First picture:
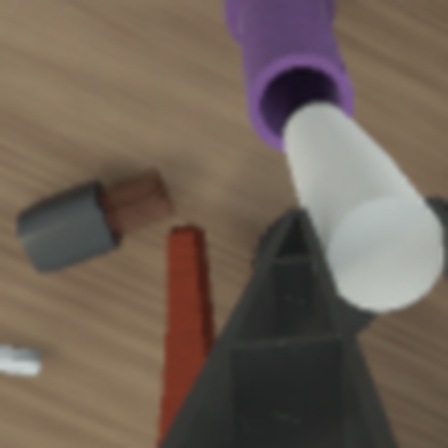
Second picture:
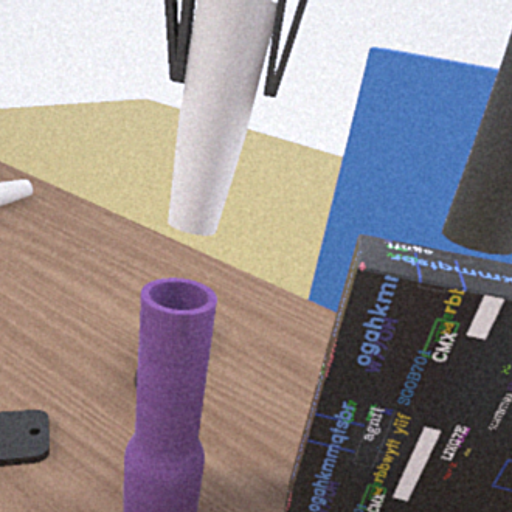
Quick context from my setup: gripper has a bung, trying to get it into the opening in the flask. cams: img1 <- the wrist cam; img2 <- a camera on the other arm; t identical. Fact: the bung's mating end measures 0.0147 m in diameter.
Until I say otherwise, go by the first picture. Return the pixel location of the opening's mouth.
(301, 104)
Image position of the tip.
(318, 137)
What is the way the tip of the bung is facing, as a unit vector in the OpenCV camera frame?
[-0.20, -0.25, 0.95]
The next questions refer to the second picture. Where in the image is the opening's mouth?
(179, 295)
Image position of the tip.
(192, 226)
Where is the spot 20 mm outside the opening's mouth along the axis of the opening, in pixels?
(186, 217)
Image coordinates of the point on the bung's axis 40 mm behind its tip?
(233, 28)
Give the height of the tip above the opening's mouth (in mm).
17.6 mm
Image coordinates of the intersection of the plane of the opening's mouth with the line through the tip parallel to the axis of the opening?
(185, 293)
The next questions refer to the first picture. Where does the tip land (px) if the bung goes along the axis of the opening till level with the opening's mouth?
(308, 96)
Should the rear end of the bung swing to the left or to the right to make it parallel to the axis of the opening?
Left
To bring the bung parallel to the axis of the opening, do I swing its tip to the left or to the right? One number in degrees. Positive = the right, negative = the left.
6
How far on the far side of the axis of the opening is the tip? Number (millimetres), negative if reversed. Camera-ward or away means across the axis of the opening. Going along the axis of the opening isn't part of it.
-1.2
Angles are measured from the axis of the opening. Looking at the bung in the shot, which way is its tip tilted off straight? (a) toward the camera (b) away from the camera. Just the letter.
b
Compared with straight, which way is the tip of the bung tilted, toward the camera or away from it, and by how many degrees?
Away from the camera, 3°
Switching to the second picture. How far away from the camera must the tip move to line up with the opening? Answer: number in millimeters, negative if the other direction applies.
-1.2
